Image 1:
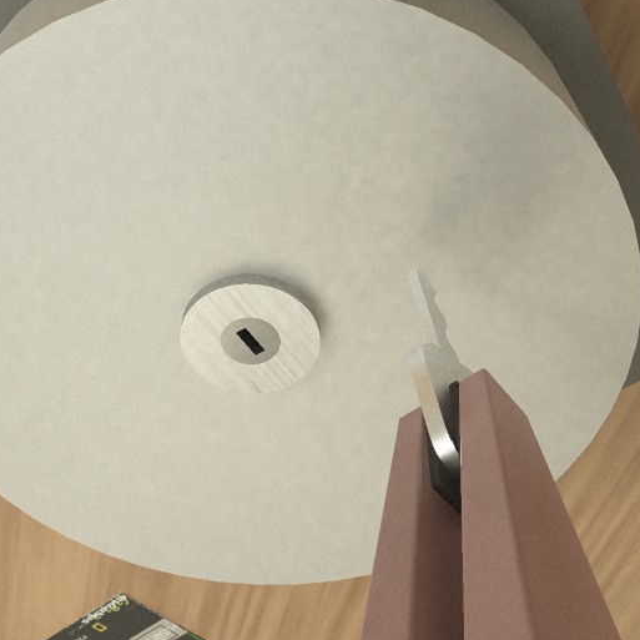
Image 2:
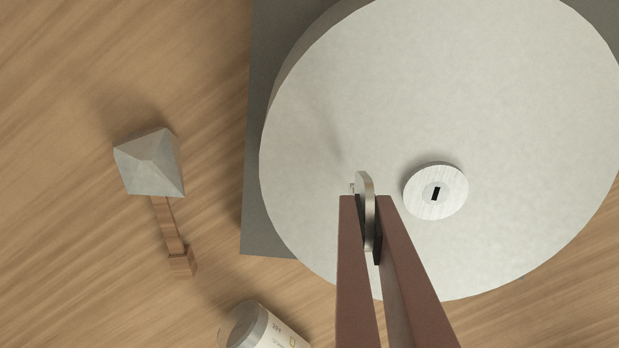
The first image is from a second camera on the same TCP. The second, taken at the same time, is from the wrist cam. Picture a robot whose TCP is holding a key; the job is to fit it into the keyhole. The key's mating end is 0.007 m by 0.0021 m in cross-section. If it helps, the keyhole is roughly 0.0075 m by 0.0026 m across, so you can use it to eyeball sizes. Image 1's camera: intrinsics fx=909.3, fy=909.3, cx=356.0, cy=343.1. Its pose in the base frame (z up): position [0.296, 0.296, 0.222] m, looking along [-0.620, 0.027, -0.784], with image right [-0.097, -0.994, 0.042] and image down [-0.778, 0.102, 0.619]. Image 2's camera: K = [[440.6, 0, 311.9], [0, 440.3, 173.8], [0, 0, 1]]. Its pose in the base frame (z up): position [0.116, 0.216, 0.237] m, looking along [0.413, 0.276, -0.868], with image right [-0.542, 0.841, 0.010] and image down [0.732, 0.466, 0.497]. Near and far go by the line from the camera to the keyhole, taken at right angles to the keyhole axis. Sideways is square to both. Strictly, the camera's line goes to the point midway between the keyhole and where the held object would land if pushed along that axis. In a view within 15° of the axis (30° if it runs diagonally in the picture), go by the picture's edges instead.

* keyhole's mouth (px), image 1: [250, 341]
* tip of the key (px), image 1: [417, 270]
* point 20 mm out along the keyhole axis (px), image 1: [245, 403]
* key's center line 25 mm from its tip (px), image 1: [450, 371]
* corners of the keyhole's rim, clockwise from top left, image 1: [235, 332], [245, 327], [265, 350], [255, 355]
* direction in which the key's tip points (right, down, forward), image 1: [-0.20, -0.79, 0.57]
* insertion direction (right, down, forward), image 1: [-0.04, -0.62, 0.78]
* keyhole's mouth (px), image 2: [435, 193]
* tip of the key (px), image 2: [350, 187]
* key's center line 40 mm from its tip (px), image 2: [365, 213]
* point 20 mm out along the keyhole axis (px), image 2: [447, 218]
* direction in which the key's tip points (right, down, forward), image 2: [-0.05, -0.20, 0.98]
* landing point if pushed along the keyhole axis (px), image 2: [349, 182]
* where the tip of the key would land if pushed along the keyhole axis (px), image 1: [415, 259]
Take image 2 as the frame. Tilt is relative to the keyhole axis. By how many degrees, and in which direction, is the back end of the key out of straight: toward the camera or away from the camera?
16°, toward the camera
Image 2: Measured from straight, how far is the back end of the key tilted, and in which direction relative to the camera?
16°, toward the camera
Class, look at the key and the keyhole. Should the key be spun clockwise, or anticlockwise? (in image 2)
clockwise
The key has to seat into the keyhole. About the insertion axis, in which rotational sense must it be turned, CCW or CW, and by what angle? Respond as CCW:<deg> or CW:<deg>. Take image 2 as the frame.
CW:7
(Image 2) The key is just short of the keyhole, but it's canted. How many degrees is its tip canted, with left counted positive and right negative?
+8°
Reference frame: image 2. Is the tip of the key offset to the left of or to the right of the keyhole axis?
left
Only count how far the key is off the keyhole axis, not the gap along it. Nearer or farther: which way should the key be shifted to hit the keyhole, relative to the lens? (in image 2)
Farther
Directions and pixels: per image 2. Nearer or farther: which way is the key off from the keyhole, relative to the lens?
Nearer
